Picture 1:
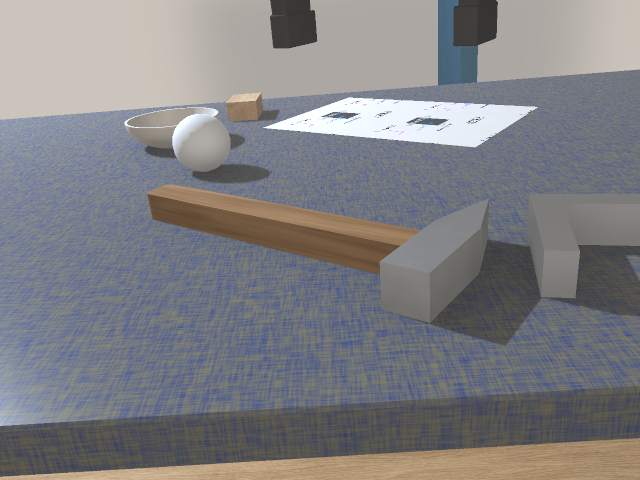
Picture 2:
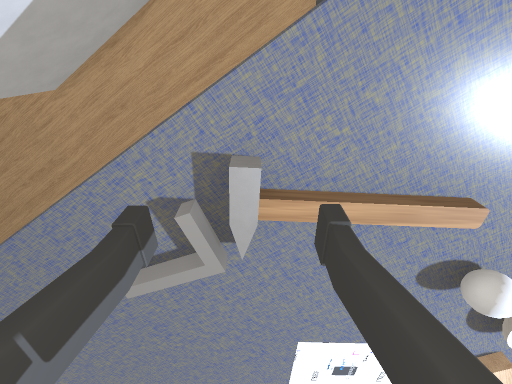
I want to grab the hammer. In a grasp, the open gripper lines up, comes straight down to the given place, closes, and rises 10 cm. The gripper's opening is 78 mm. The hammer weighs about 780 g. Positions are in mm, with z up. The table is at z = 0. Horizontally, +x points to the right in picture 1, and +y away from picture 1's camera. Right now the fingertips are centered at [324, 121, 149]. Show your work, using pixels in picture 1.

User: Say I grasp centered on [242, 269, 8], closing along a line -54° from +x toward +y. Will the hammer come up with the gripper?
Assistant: Open fingertips: [235, 214] and [287, 241]
Their height above the table: 8 mm
Way in: a finger hits the hammer at [214, 199].
Answer: No.
